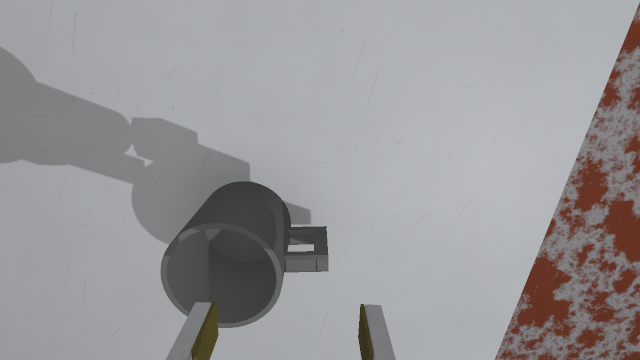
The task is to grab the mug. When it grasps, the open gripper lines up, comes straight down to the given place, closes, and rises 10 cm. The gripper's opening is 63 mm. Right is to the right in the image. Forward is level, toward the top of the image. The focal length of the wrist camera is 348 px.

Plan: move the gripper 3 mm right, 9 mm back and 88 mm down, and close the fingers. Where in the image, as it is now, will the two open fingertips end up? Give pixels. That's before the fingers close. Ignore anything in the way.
[257, 242] and [348, 243]

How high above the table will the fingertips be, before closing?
36 mm

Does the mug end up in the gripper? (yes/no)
yes
